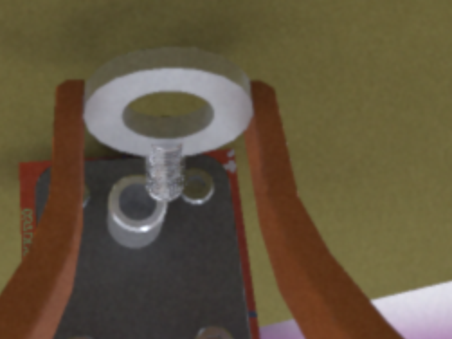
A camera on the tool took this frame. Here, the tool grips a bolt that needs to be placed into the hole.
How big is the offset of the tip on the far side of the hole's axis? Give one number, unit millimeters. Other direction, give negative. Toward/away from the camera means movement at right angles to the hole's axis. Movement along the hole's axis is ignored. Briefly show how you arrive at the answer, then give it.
Tip at [164, 184], hole at [137, 201]
Gap along the axis ≈ 7.7 mm
Pushed straight in, it lands at [160, 201]
Its miss has a component of 5.9 px further from the camera
Scale that way ≈ 7.1 px/mm
Offset = 5.9 / 7.1 = 0.8 mm
=> 0.8
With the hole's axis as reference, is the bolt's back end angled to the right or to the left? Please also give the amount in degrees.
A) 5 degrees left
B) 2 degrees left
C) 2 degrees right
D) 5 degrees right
A
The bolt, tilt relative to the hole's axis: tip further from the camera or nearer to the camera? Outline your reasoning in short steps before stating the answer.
Tip at [164, 184]
20 mm back along its center line: [167, 101]
If it were straight, that would be at [178, 130]
The difference has a component of 27.1 px further from the camera
At about 8.48 px/mm, that's 27.1 / 8.48 = 3.2 mm
Its back end leans asin(3.2 / 20) = 9° that way, so its tip points nearer to the camera
=> nearer
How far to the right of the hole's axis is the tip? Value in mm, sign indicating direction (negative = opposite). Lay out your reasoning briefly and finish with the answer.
Tip at [164, 184], hole at [137, 201]
Gap along the axis ≈ 7.7 mm
Pushed straight in, it lands at [160, 201]
Its miss has a component of 21.9 px to the right
Scale that way ≈ 7.33 px/mm
Offset = 21.9 / 7.33 = 3.0 mm
=> 3.0
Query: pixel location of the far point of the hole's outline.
[141, 183]
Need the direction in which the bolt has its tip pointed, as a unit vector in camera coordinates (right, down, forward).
[0.04, 0.58, 0.81]
